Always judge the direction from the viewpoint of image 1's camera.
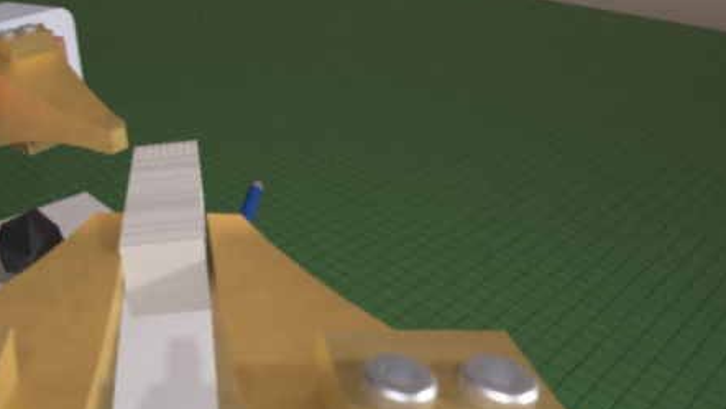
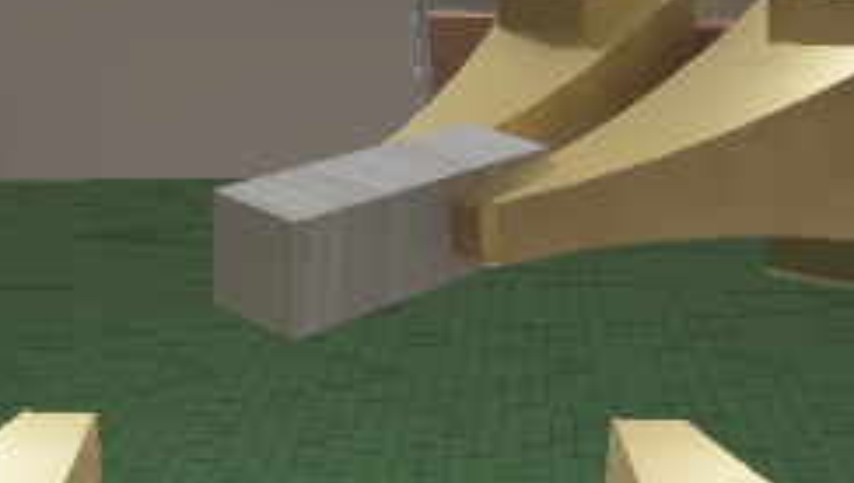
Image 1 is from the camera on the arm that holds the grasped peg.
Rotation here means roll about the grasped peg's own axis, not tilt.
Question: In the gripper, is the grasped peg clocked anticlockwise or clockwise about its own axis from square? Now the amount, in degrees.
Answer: anticlockwise, 7°
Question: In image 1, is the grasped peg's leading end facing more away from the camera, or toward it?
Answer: away
